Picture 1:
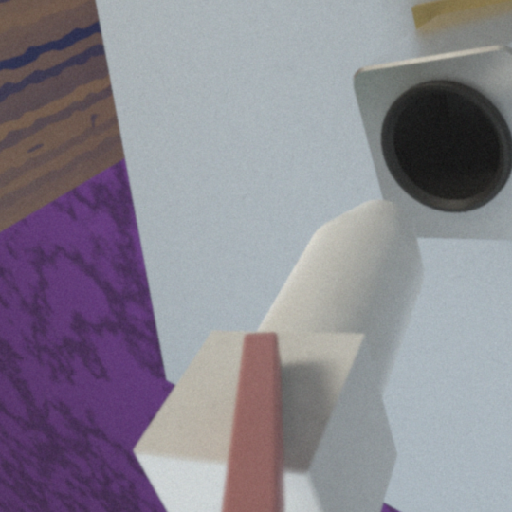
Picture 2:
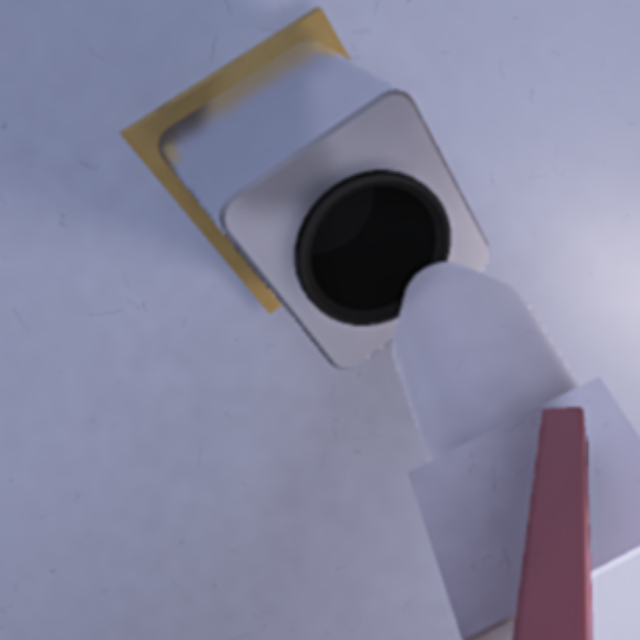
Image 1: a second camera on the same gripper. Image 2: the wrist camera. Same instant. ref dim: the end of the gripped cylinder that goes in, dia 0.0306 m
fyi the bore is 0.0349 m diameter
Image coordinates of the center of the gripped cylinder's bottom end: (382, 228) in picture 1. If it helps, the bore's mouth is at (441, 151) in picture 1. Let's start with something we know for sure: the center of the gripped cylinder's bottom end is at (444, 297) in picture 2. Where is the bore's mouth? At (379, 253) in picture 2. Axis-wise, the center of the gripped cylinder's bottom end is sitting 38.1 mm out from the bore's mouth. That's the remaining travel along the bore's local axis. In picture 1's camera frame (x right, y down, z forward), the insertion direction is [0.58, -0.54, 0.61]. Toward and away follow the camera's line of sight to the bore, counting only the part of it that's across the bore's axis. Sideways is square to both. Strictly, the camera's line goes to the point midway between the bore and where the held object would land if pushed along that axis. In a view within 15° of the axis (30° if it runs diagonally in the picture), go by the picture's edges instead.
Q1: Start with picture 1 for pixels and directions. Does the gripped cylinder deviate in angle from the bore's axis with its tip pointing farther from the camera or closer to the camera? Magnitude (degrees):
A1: Farther, 9°
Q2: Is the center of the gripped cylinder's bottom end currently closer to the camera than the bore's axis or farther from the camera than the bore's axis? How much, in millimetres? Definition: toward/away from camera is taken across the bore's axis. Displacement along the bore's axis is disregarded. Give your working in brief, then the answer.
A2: Picture 1: tip at (382, 228), bore at (441, 151)
Picture 2: tip at (444, 297), bore at (379, 253)
Let g be the gap along the axis, d the offset away from picture 1's camera, and s the offset downward in picture 1
s ≈ 3.7 mm
In picture 1 it looks 25.2 mm out along the axis: 0.57 g + 0.82 d - 0.01 s = 25.2
In picture 2 it looks 17.0 mm out along the axis: 0.56 g - 0.34 d - 0.76 s = 17.0
Solving: g = 38.0 mm, d = 4.3 mm
Answer: Farther, 4.3 mm
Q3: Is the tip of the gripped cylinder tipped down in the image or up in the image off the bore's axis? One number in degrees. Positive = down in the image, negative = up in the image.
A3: -12
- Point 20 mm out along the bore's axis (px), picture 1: (411, 180)
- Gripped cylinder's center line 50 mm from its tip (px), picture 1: (326, 348)
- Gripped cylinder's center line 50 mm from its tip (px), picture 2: (511, 436)
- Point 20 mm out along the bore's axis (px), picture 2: (414, 284)
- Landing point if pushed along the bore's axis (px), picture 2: (372, 235)
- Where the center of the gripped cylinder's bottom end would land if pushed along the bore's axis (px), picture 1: (442, 168)
